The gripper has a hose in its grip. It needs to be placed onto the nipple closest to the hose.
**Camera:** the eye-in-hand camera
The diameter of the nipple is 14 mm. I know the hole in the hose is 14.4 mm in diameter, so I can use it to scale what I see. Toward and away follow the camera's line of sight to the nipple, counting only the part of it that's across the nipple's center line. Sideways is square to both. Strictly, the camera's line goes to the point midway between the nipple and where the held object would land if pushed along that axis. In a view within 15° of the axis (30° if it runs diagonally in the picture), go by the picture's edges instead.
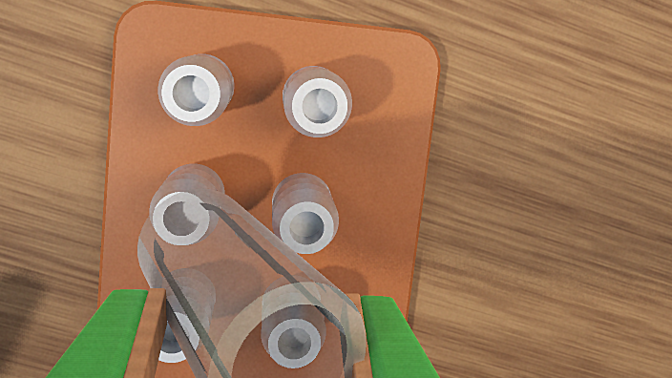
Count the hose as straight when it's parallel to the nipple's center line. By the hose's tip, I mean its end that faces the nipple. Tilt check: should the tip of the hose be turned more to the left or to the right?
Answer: right
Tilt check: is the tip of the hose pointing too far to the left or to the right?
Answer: left
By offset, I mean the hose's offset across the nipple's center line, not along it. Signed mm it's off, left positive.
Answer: -4.1 mm
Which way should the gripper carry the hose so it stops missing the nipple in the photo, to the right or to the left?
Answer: It should carry it to the left.
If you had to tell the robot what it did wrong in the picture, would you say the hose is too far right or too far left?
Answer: I'd say it's too far right.
